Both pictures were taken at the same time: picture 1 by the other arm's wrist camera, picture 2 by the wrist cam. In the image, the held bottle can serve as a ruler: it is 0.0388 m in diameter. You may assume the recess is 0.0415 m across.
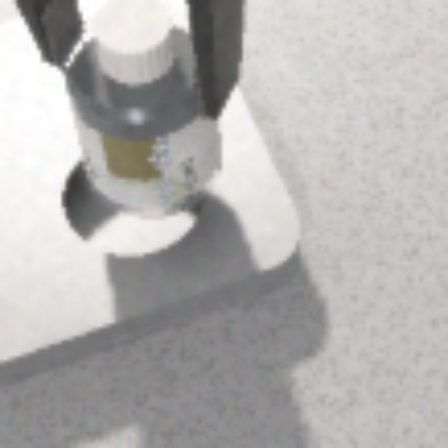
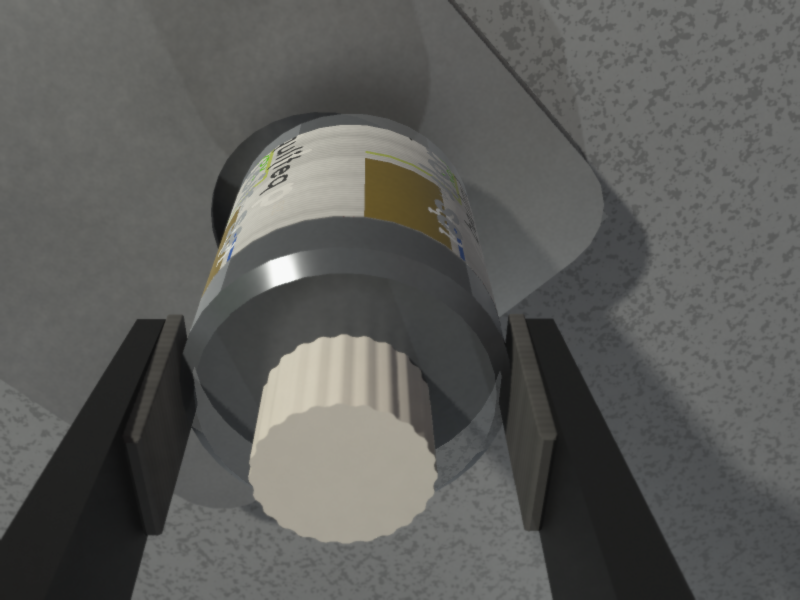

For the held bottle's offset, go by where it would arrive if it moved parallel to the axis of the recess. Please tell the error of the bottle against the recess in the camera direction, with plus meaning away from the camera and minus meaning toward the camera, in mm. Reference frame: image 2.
-5.8 mm
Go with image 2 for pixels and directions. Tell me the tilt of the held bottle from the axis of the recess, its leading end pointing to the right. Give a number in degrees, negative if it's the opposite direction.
0
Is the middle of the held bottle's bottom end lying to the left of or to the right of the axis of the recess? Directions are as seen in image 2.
Right
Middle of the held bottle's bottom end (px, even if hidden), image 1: [154, 163]
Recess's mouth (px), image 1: [133, 192]
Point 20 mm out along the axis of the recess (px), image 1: [125, 153]
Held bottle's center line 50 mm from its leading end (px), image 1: [136, 49]
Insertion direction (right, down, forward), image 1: [0.04, 0.54, 0.84]
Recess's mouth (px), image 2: [326, 223]
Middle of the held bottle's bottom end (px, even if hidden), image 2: [354, 223]
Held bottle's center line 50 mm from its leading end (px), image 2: [346, 414]
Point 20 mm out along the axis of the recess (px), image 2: [320, 277]
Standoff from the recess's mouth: 10.9 mm
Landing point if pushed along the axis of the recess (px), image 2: [355, 196]
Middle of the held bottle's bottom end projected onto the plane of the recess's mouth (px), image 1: [157, 184]
